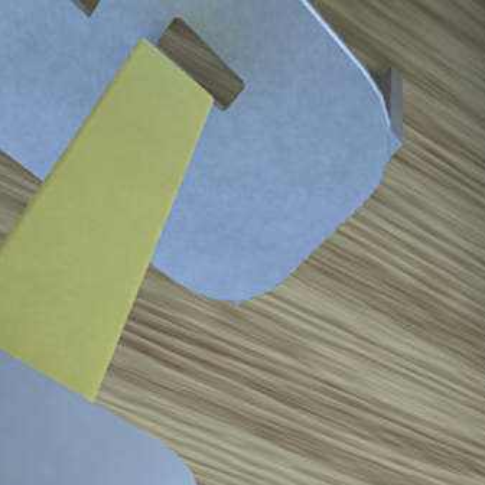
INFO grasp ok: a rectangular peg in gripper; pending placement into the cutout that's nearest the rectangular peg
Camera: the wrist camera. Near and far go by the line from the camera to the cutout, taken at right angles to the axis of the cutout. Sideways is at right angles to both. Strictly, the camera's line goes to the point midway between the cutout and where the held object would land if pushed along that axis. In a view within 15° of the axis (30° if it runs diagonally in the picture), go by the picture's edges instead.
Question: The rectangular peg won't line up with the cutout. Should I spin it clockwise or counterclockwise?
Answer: Spin it 3° clockwise.
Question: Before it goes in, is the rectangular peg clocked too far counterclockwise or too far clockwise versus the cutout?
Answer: counterclockwise
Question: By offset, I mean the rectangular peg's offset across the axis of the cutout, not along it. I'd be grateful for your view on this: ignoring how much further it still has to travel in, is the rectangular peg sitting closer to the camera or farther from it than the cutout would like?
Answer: farther
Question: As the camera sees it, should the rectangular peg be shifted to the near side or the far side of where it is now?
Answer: the near side
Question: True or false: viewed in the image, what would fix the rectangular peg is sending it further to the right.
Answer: True
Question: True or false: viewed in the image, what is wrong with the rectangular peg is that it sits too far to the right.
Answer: False
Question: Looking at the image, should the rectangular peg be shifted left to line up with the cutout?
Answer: No
